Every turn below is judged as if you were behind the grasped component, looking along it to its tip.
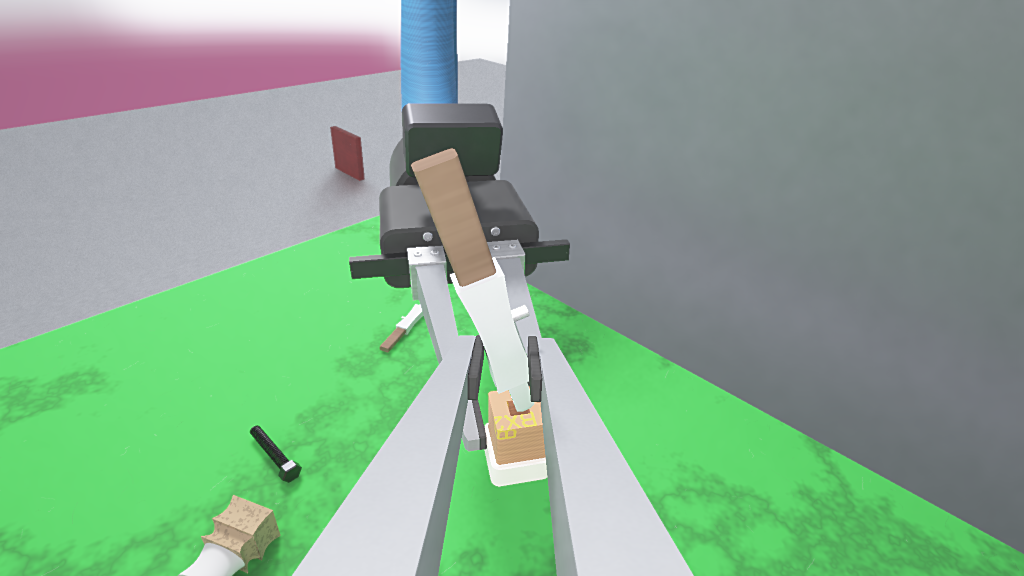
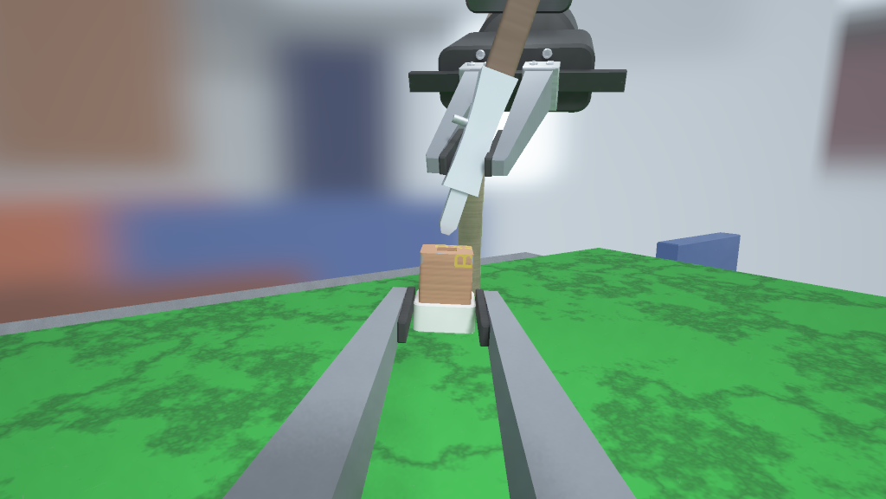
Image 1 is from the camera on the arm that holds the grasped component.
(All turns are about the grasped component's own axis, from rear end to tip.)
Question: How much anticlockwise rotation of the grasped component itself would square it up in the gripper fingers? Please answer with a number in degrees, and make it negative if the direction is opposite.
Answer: -19
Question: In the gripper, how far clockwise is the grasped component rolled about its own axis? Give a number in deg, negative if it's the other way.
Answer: -19
